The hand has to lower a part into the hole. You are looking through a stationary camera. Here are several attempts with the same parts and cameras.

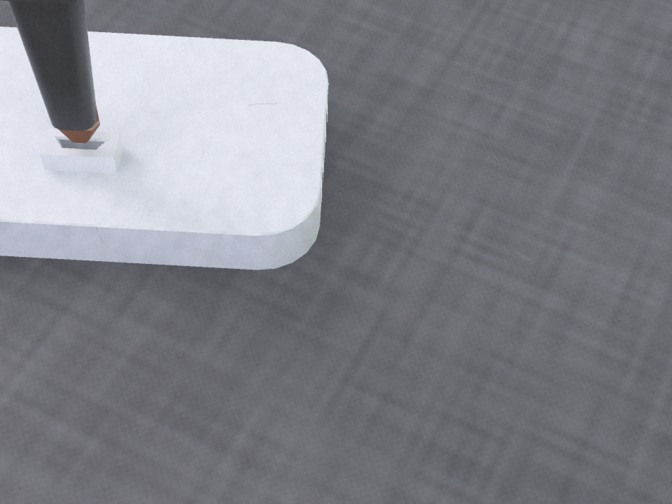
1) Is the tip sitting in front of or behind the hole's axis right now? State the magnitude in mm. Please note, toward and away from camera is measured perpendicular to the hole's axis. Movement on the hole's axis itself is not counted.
0.0 mm

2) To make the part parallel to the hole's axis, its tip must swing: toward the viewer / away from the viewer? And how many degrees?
0 degrees
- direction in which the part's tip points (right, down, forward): [-0.03, 0.59, 0.80]
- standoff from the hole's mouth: 0.5 mm

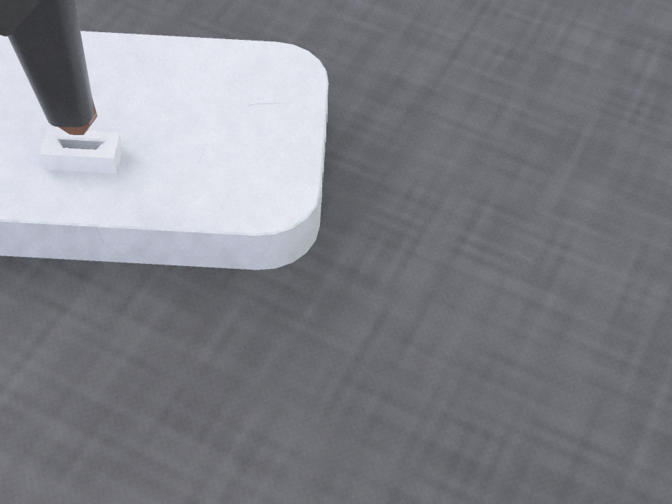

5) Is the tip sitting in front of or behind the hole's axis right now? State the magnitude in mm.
4.1 mm in front

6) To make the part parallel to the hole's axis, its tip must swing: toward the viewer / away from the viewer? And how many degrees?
7 degrees toward
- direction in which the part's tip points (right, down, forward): [-0.02, 0.48, 0.88]
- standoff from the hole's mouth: 7.0 mm

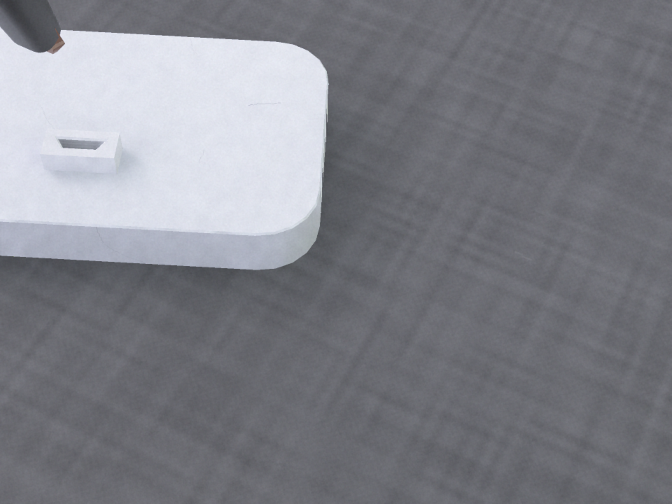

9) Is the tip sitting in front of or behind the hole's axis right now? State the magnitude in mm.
0.7 mm in front

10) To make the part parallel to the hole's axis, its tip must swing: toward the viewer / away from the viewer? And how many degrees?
18 degrees toward
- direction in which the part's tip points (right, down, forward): [0.06, 0.28, 0.96]
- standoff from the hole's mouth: 23.6 mm

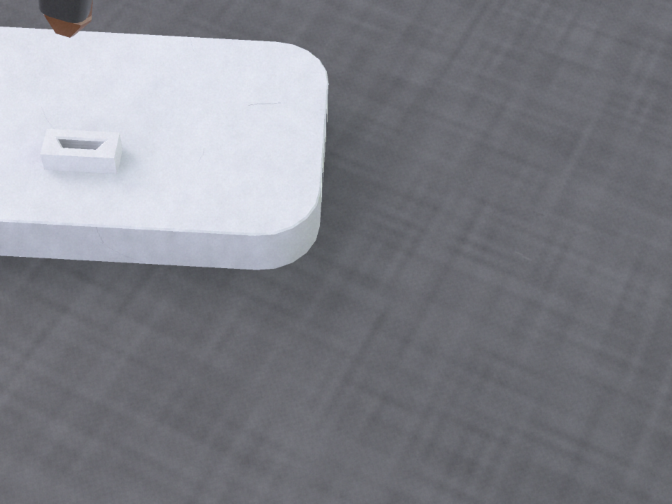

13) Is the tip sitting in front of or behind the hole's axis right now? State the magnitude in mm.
0.7 mm in front

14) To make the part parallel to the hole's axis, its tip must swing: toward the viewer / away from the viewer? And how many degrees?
6 degrees toward
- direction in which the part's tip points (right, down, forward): [-0.23, 0.55, 0.80]
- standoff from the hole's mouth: 26.2 mm

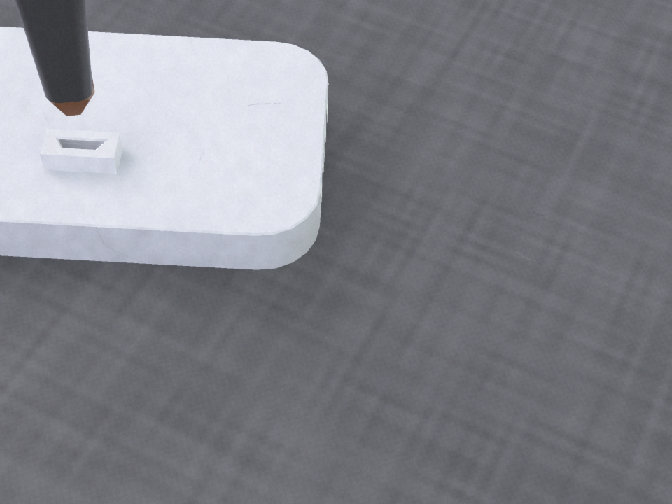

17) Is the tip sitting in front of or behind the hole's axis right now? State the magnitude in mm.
4.1 mm in front

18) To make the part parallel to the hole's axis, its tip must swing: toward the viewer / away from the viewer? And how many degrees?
2 degrees toward
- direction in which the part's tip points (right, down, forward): [-0.06, 0.58, 0.81]
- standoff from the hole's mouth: 11.7 mm

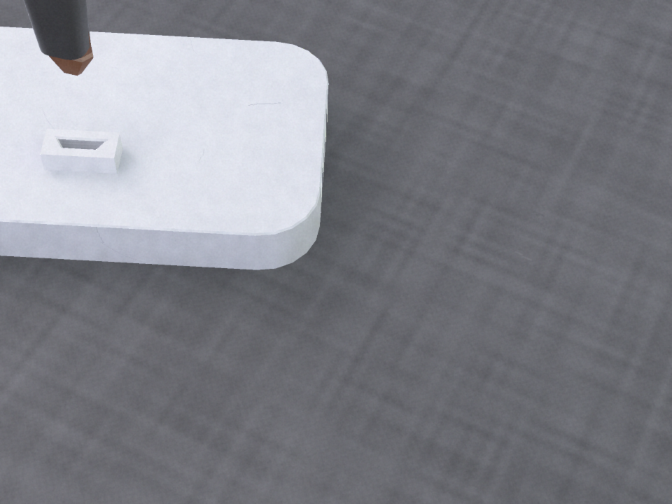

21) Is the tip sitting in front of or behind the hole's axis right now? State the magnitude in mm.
2.7 mm in front

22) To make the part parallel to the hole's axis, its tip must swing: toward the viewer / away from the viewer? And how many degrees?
0 degrees
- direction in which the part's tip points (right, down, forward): [-0.03, 0.60, 0.80]
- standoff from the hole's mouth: 19.6 mm

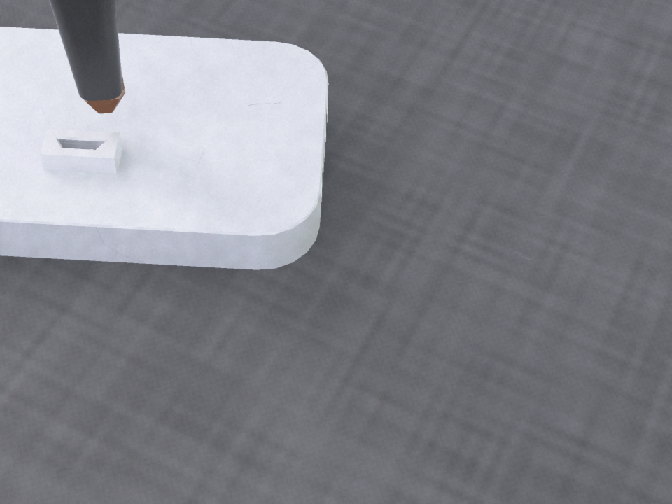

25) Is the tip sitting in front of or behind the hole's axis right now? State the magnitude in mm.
5.1 mm behind

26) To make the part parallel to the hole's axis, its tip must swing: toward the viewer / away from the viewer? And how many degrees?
0 degrees
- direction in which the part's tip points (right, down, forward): [-0.03, 0.59, 0.80]
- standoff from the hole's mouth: 1.4 mm

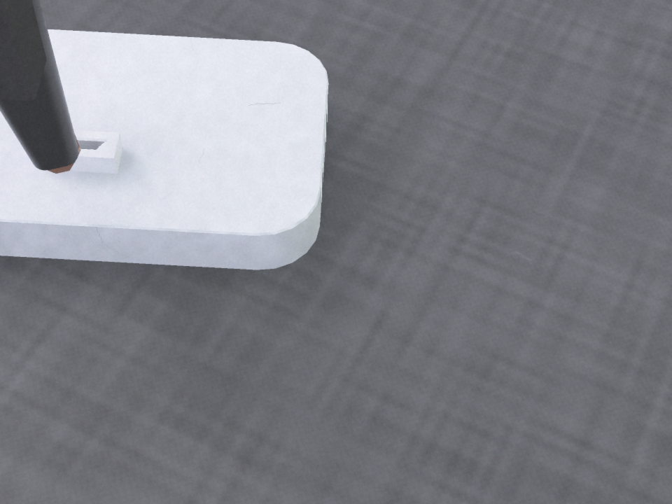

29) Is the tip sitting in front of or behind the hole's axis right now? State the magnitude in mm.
8.9 mm in front

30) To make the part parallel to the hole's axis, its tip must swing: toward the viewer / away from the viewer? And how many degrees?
11 degrees toward
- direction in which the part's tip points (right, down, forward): [-0.02, 0.42, 0.91]
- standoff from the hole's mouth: 3.8 mm
